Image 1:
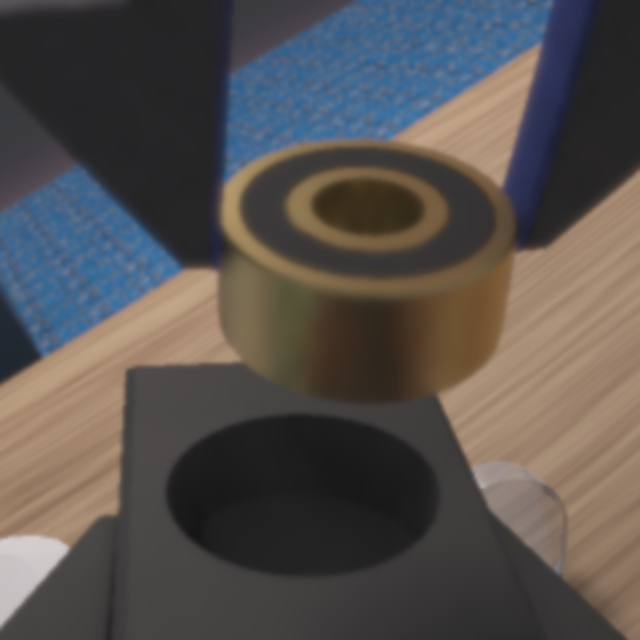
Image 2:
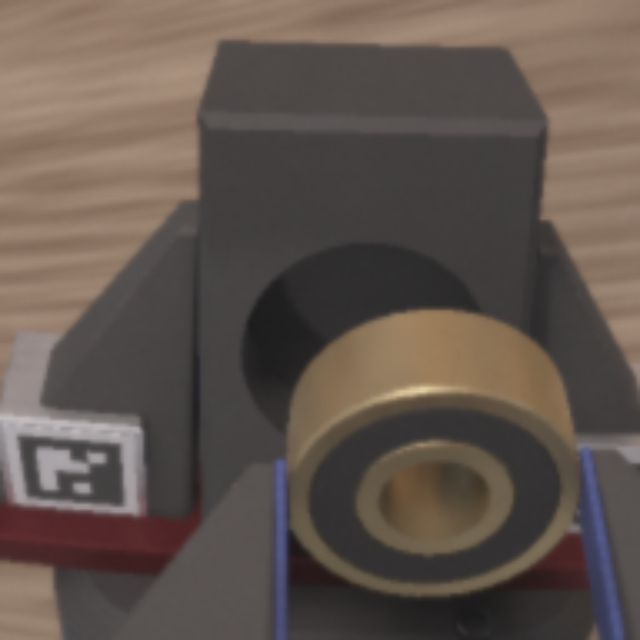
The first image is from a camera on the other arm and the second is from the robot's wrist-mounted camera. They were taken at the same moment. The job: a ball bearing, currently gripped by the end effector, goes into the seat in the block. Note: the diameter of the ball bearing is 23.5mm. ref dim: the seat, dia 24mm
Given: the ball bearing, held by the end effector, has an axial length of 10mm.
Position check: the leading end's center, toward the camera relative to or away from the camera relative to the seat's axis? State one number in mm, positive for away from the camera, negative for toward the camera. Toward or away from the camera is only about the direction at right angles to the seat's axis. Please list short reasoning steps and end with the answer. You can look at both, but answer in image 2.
Image 2: leading end at [428, 420], seat at [365, 356]
Image 1: leading end at [361, 308], seat at [303, 487]
Let g be the gap along the axis, d the offset away from image 2's camera, and s the offset to the right in image 2
s ≈ 5.0 mm
In image 2 it looks 5.9 mm out along the axis: 0.48 g + 0.88 d - 0.04 s = 5.9
In image 1 it looks 14.6 mm out along the axis: 0.8 g - 0.57 d + 0.17 s = 14.6
Solving: g = 15.9 mm, d = -1.8 mm
Final answer: -1.8
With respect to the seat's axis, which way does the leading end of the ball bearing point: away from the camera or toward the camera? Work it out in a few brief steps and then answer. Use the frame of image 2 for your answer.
Leading end at [428, 420]
10 mm back along its center line: [435, 503]
If it were straight, that would be at [438, 486]
The difference has a component of 17.1 px away from the camera
At about 10.32 px/mm, that's 17.1 / 10.32 = 1.7 mm
Its tail end leans asin(1.7 / 10) = 10° that way, so its leading end points toward the camera
Final answer: toward
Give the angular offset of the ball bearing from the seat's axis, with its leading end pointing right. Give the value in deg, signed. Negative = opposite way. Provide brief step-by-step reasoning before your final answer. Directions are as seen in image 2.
Leading end at [428, 420]
10 mm back along its center line: [435, 503]
If it were straight, that would be at [438, 486]
The difference has a component of 4.8 px left
At about 12.85 px/mm, that's 4.8 / 12.85 = 0.4 mm
Its tail end leans asin(0.4 / 10) = 2° that way, so its leading end points right
Final answer: 2
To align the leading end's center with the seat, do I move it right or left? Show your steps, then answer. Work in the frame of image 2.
Leading end at [428, 420], seat at [365, 356]
Gap along the axis ≈ 15.9 mm
Pushed straight in, it lands at [415, 334]
Its miss has a component of 52.3 px right
Scale that way ≈ 10.43 px/mm
Offset = 52.3 / 10.43 = 5.0 mm
Final answer: left
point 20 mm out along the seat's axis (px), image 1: [309, 278]
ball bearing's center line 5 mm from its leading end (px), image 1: [364, 258]
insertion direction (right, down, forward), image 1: [0.02, 0.93, 0.36]
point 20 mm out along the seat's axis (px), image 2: [373, 470]
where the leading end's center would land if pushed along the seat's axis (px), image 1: [352, 467]
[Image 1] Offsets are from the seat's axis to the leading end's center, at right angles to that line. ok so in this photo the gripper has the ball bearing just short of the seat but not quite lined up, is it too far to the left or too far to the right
too far to the right
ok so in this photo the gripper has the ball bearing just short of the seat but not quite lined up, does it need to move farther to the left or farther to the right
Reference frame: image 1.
farther to the left
